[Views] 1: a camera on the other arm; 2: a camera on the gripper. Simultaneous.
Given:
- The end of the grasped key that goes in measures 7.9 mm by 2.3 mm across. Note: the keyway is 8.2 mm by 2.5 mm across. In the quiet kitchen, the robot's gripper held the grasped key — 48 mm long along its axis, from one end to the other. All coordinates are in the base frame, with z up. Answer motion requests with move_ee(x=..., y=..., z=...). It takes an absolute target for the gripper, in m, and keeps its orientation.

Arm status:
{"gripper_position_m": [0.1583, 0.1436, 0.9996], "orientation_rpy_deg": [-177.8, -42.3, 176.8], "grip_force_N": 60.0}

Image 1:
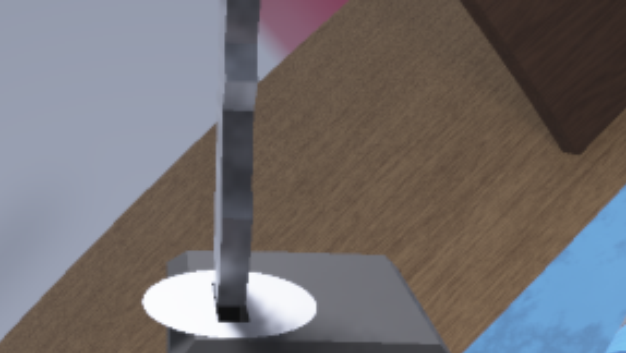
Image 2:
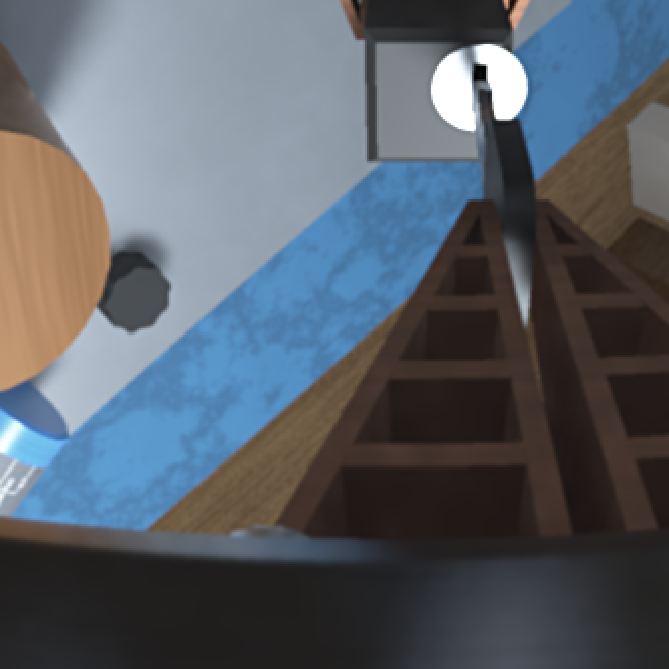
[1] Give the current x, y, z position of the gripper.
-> [0.1583, 0.1436, 0.9996]
